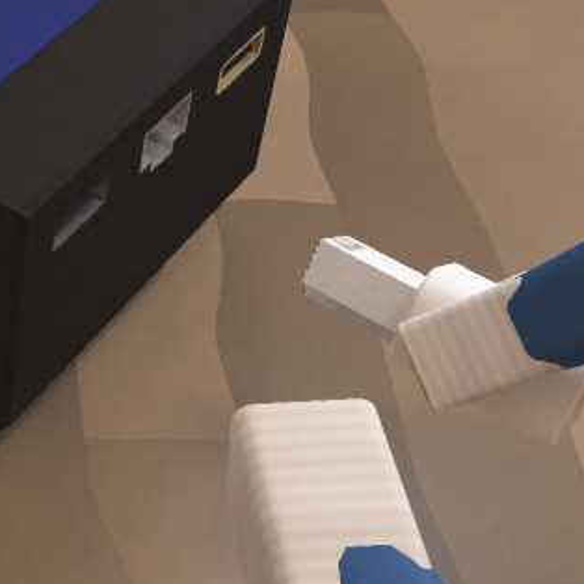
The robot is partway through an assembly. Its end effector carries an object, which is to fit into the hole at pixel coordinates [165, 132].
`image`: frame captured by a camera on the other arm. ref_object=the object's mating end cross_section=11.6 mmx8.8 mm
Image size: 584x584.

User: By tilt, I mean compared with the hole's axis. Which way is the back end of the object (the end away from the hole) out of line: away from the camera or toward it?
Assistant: Toward it
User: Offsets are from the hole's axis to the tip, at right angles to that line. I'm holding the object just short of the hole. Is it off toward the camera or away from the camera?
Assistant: It's off away from the camera.
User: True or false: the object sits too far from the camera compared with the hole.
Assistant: True
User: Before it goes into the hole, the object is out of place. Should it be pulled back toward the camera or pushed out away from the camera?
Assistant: Pulled back
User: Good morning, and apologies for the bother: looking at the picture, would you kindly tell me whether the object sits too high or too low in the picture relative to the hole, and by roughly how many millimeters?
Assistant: Too low, by 5 mm
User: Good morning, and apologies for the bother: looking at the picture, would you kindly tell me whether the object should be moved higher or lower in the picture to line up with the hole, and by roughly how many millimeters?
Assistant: Higher, by 5 mm
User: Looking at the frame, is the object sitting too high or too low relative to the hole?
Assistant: Too low
